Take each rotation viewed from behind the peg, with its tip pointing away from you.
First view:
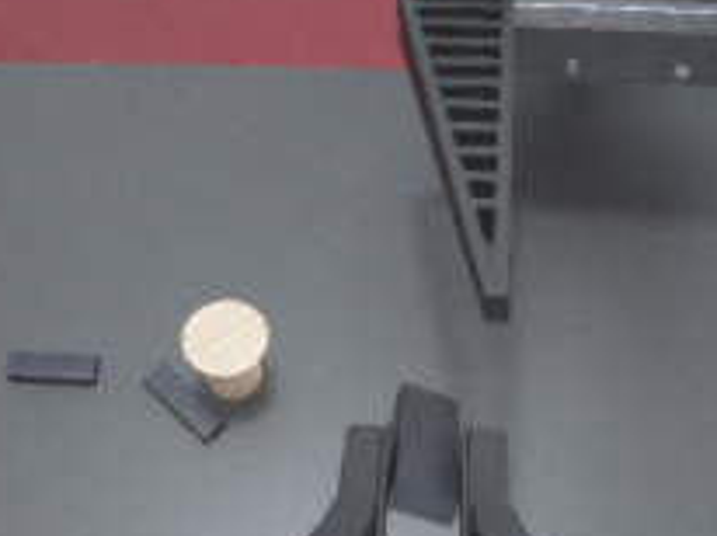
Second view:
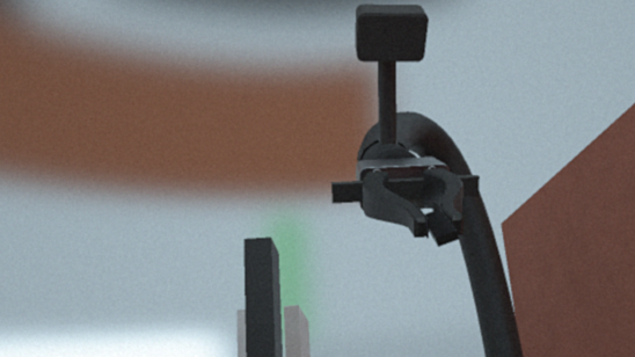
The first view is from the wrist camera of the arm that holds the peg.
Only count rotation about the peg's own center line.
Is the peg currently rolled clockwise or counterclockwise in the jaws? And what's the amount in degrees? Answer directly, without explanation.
18 deg clockwise
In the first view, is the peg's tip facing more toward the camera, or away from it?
away
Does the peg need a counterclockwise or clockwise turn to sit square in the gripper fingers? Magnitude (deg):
18 deg counterclockwise
